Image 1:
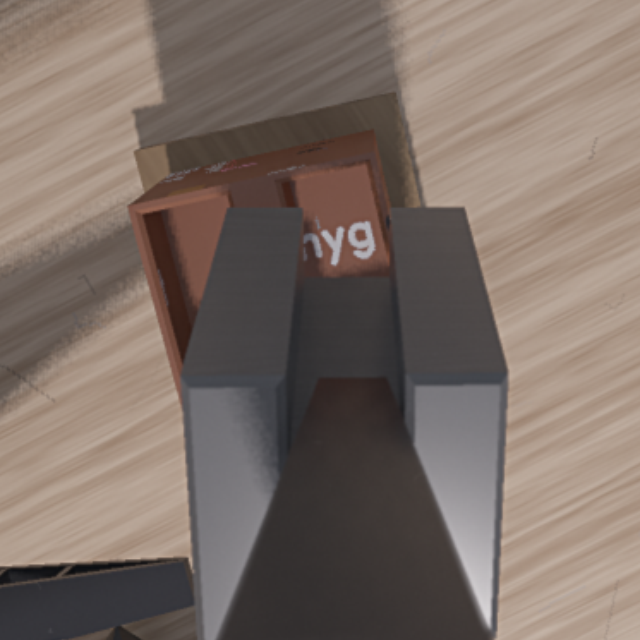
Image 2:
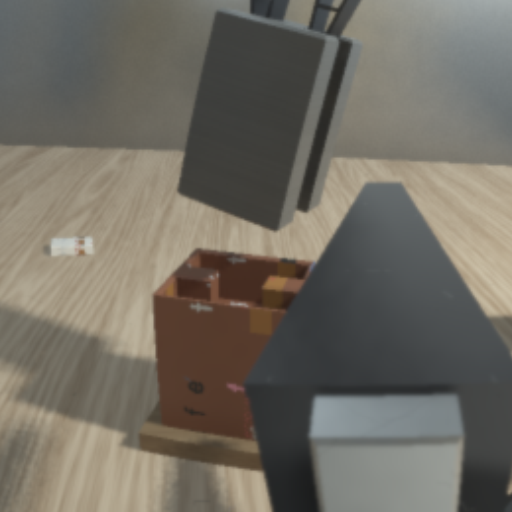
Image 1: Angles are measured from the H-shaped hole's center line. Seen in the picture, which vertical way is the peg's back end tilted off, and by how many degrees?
Down, 10°
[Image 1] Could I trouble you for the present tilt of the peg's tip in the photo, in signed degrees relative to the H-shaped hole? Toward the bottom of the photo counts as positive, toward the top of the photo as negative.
-10°
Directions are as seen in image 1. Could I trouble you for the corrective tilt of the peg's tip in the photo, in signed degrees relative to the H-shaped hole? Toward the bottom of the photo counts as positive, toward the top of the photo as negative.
+10°
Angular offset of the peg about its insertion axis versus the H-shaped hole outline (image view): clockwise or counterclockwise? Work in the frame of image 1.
clockwise
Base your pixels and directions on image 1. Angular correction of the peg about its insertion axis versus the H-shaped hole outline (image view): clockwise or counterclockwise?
counterclockwise
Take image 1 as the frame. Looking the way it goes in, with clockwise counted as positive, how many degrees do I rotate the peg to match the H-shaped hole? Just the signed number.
-13
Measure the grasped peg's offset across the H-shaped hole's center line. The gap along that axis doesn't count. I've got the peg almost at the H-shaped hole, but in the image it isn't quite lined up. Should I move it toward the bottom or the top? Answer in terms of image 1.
bottom
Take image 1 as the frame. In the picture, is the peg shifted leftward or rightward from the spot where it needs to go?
It's shifted rightward.
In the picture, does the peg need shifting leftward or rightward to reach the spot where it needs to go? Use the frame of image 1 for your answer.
It needs shifting leftward.
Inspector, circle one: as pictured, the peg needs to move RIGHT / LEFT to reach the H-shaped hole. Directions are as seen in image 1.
Left
